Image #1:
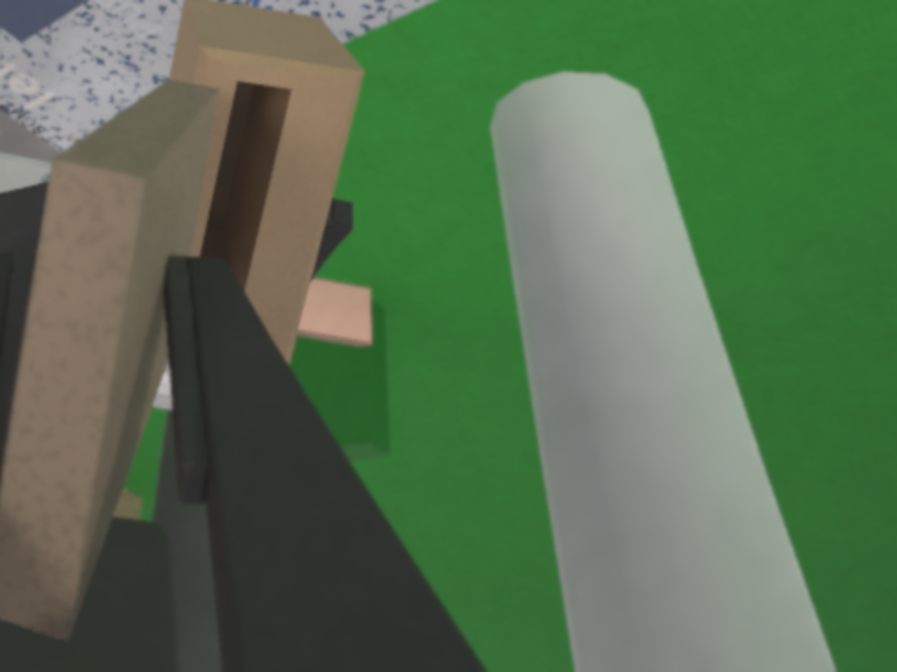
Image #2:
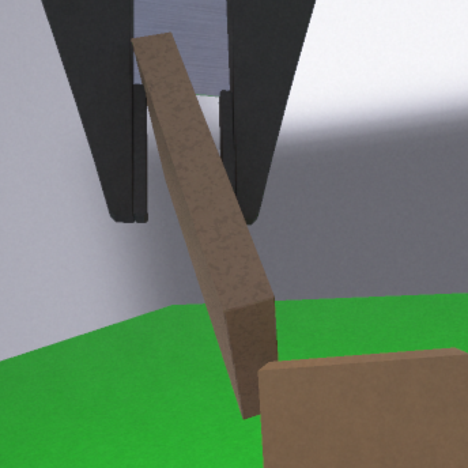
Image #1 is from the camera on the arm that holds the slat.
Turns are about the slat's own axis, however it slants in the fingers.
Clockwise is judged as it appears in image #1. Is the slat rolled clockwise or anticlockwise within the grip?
clockwise
